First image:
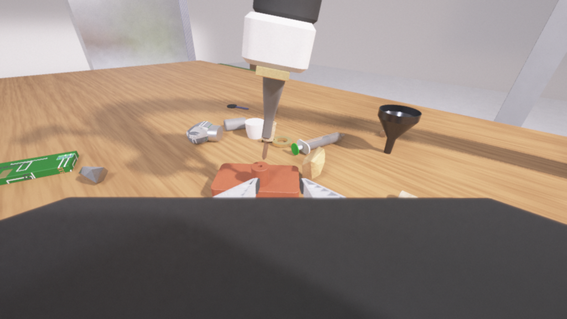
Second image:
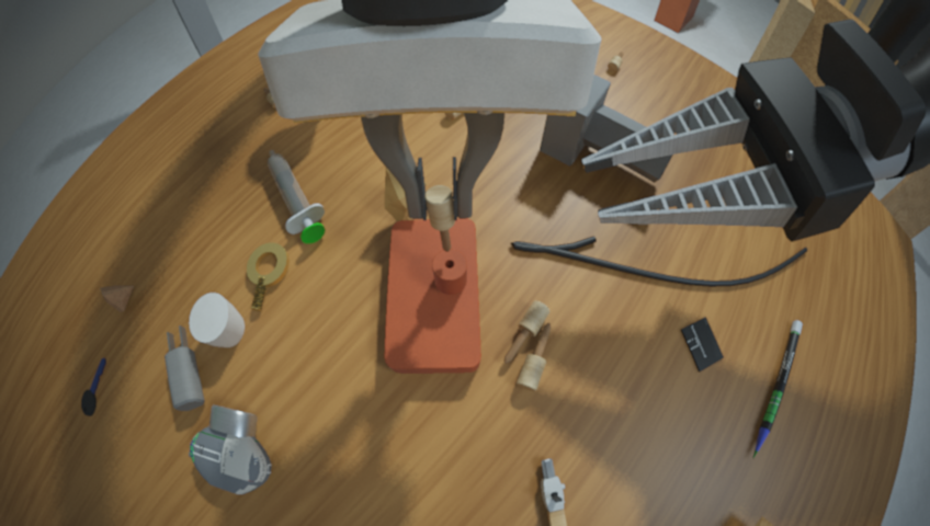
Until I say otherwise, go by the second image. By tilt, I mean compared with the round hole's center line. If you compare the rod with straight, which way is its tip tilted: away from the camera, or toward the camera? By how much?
Toward the camera, 10 degrees
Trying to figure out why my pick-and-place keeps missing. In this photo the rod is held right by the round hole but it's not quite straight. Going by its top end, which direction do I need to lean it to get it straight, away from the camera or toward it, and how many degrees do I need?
Toward the camera, 10°
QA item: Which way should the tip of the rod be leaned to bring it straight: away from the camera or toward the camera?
The tip should be leaned 10° away from the camera.
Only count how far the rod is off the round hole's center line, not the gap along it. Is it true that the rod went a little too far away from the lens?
Yes
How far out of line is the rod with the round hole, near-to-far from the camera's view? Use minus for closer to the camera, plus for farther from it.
+4.0 mm
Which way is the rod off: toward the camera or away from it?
Away from the camera, 4.0 mm.
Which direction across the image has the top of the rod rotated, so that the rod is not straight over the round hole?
Left
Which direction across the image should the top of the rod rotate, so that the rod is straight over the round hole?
Right
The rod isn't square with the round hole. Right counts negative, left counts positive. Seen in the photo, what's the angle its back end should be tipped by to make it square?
-2°
